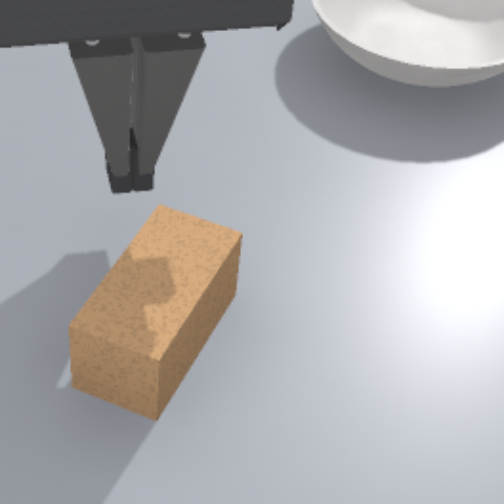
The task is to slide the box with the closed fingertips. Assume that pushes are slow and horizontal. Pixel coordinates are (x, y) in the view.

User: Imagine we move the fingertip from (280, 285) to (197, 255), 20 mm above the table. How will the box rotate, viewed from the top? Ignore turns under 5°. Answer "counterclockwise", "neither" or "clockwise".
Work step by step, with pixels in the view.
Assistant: In the view, it goes mostly left.
The center of mass is at (158, 309).
The push's line passes above the center of mass.
Pushing left, above the center of mass, turns it counterclockwise.
Answer: counterclockwise
